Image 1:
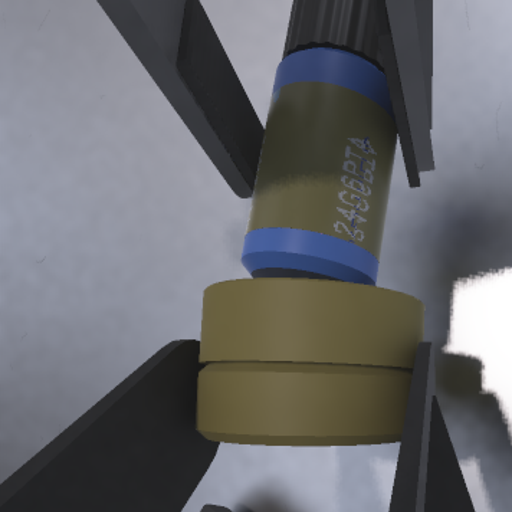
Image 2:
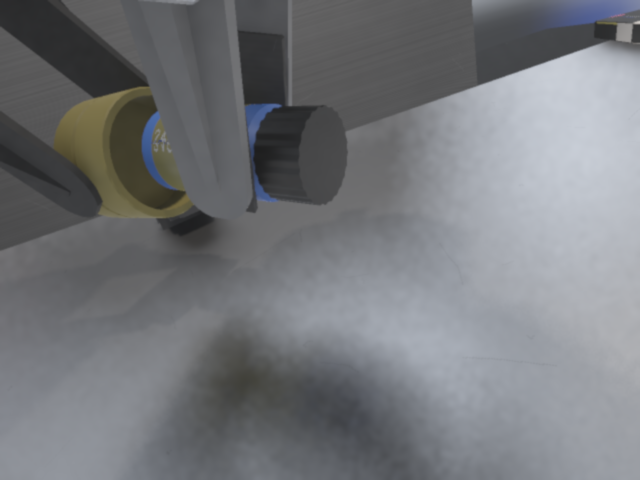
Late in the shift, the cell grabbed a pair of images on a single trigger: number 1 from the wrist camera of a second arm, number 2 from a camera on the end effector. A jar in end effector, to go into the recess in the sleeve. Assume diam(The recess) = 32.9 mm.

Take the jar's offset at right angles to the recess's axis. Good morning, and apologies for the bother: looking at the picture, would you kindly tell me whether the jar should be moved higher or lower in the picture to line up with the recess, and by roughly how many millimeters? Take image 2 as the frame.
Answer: Lower, by 1.1 mm
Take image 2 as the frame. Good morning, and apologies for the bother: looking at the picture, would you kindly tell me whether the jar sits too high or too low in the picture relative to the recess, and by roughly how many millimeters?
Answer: Too high, by 1.1 mm
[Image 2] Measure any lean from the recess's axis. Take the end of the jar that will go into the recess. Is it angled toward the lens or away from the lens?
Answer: Away from the lens
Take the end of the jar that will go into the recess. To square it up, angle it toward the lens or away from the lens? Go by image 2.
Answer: Toward the lens
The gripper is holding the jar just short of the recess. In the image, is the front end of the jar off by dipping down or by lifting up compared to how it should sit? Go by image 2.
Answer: up
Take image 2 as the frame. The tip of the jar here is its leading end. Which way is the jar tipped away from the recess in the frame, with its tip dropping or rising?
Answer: rising
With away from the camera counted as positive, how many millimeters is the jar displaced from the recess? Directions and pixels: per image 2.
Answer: 1.9 mm
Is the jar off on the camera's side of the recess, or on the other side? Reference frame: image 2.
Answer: the other side
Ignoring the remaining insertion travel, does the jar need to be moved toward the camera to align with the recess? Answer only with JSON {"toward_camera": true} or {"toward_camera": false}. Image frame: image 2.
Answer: {"toward_camera": true}
